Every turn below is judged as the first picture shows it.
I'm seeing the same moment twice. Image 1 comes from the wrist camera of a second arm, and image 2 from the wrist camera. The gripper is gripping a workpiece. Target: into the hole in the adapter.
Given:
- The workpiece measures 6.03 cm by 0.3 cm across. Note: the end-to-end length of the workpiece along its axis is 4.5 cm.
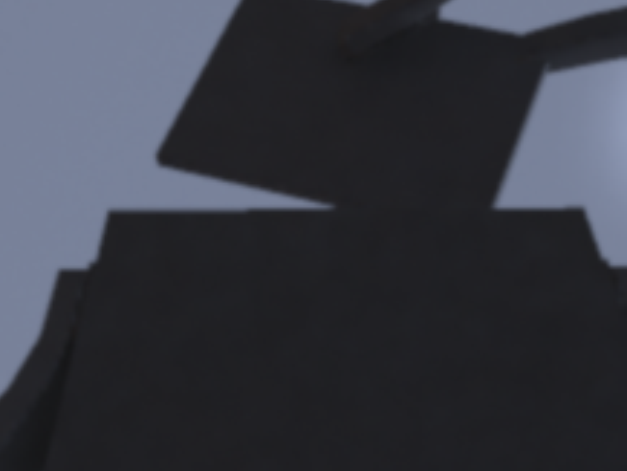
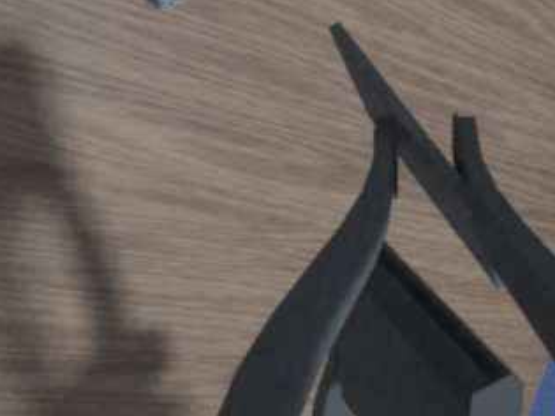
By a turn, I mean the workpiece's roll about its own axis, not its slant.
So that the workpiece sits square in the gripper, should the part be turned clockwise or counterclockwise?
counterclockwise
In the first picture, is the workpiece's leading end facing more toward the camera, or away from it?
toward
